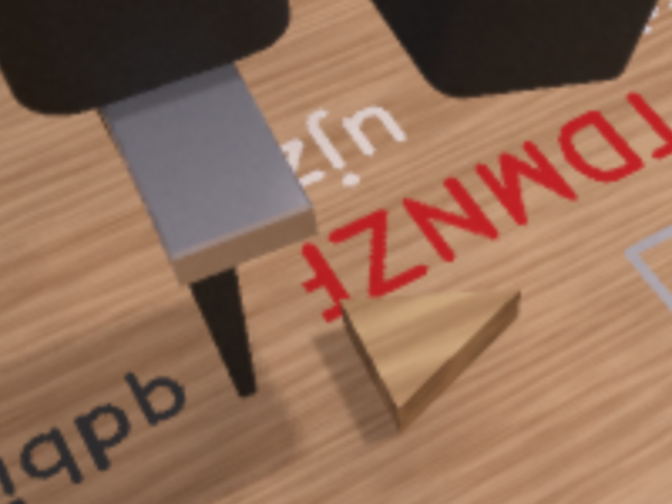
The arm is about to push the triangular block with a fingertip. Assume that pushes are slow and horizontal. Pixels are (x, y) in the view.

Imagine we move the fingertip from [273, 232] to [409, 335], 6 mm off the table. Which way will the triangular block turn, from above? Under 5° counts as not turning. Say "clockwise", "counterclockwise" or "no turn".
counterclockwise
